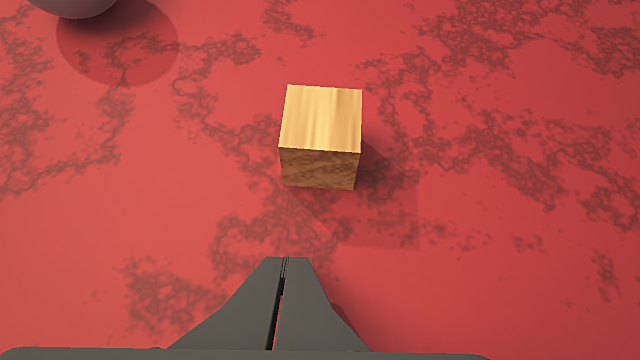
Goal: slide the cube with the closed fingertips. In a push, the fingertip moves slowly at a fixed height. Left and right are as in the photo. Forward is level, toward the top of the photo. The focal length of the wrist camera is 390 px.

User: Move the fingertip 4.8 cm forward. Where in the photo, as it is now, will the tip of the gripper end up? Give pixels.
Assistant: [291, 152]

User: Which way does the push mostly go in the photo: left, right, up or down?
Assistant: up

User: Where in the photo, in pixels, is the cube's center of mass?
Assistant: [321, 139]

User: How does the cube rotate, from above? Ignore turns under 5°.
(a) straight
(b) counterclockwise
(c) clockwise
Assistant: c
